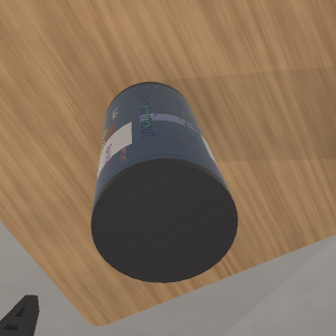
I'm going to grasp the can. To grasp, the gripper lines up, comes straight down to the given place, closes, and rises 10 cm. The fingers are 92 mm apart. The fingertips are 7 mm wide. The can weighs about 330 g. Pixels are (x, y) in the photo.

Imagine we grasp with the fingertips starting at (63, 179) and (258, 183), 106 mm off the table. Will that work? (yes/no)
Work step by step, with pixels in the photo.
Way in: clear.
The fingers overlap it by 16 mm from their tips.
Width at the pads: 61 mm
Once gripped, the pads press on it about 20° from head-on.
Weight: about 330 g
Center of mass: (154, 163), 15 mm horizontally from the middle of where it's gripped
The pads can hold that.
Answer: yes
